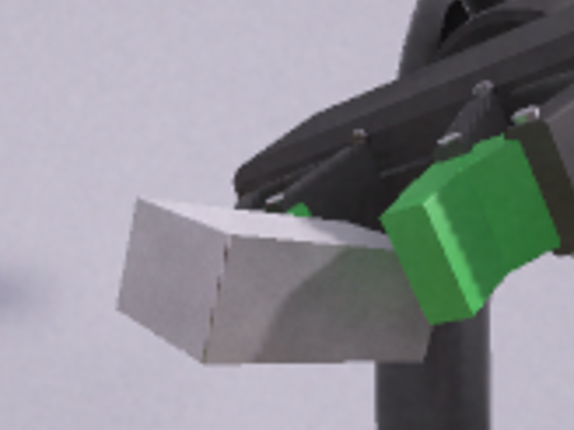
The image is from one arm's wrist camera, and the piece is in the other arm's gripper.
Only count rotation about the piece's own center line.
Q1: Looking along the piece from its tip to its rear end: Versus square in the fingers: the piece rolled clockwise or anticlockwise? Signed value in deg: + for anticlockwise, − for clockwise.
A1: -28

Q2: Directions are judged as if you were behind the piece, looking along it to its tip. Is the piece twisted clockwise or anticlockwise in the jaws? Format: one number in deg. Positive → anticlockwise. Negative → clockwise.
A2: 28

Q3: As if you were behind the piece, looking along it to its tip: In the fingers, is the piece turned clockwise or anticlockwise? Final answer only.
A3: Anticlockwise

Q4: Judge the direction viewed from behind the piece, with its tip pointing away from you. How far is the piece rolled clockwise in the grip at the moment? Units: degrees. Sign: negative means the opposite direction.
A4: -28
